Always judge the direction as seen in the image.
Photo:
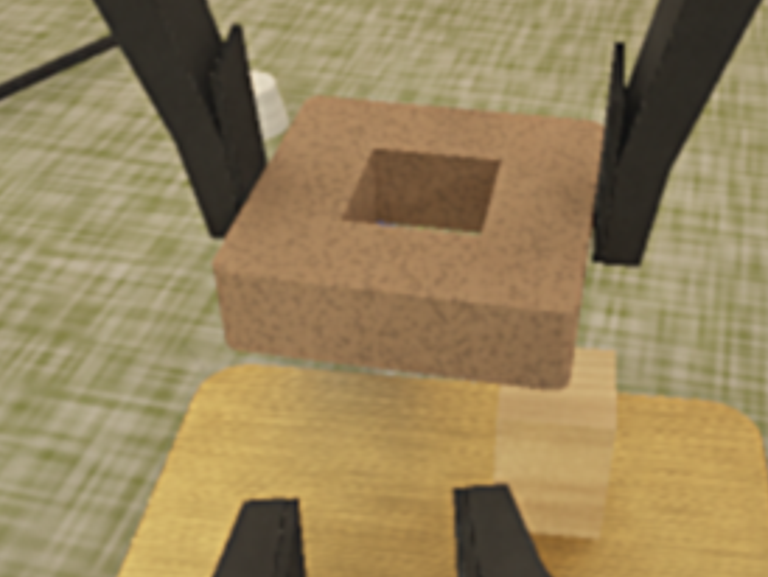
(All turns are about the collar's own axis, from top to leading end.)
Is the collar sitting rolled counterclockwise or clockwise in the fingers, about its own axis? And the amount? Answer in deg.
4.1° clockwise
